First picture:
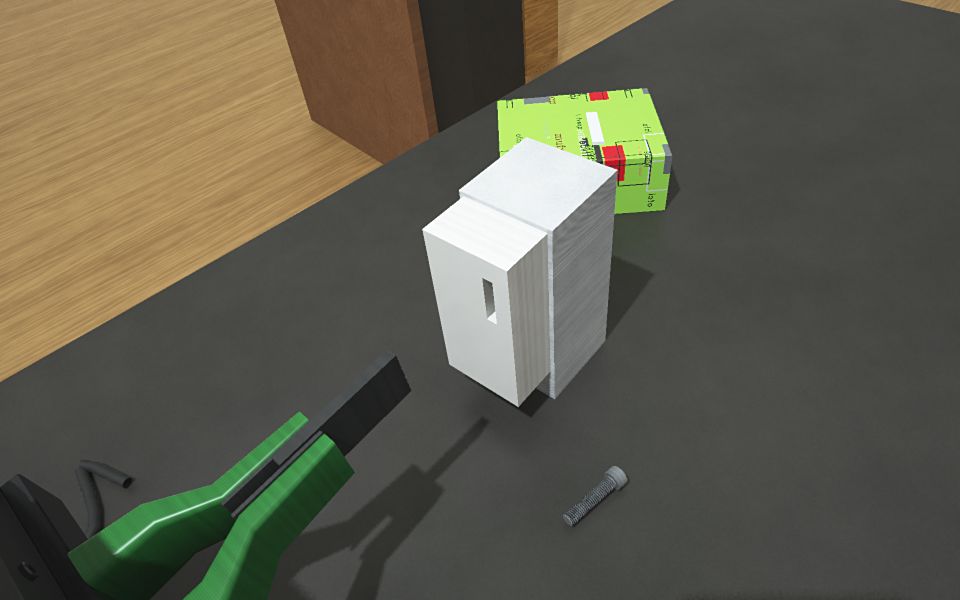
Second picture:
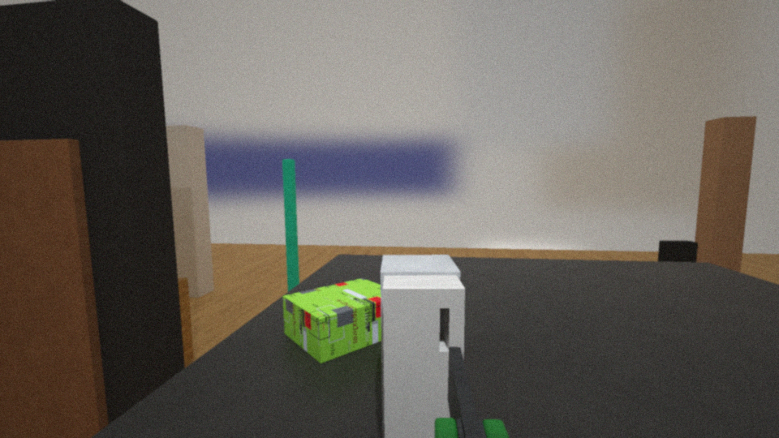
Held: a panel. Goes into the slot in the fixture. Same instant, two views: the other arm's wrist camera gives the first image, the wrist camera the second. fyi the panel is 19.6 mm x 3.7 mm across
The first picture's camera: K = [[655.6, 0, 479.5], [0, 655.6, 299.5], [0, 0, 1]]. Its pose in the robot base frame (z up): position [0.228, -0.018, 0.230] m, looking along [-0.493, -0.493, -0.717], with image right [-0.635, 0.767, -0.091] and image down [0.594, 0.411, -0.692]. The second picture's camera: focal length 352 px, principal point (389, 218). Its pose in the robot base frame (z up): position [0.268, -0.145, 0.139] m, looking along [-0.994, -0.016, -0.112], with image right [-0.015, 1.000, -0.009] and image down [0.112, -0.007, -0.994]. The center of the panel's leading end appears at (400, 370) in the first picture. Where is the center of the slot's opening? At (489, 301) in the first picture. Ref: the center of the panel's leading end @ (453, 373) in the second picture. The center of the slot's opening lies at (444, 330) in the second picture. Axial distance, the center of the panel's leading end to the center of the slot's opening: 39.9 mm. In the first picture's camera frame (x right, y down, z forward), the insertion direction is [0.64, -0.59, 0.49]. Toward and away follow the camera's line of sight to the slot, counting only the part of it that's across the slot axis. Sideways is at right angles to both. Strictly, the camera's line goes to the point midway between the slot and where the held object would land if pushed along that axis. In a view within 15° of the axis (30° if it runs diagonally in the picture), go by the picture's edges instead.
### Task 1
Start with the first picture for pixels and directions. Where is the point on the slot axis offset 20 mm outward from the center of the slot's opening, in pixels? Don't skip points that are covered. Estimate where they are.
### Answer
(450, 338)

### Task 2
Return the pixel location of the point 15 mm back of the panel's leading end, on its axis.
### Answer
(364, 404)

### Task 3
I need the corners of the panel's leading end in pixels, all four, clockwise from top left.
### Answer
(387, 348), (396, 354), (411, 390), (403, 384)

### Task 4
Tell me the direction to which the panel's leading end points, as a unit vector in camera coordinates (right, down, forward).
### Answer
[0.66, -0.64, 0.40]

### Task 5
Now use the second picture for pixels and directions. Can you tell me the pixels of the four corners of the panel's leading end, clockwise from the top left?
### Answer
(448, 346), (460, 346), (458, 399), (447, 398)

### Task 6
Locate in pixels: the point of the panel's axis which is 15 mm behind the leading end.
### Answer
(459, 406)

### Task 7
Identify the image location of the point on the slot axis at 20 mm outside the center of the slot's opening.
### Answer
(451, 351)

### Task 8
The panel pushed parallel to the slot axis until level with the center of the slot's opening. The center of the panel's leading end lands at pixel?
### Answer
(438, 324)

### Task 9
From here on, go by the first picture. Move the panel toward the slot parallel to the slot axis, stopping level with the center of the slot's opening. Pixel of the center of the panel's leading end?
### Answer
(483, 293)

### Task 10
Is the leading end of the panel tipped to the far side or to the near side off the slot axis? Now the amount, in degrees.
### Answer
6.0° to the near side

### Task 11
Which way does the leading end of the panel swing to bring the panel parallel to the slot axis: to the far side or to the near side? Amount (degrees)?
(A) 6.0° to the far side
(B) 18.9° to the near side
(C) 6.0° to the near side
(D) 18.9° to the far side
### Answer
A

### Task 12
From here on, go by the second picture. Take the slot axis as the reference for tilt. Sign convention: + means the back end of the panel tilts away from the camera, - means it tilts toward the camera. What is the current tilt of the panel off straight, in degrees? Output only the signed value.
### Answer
+4.4
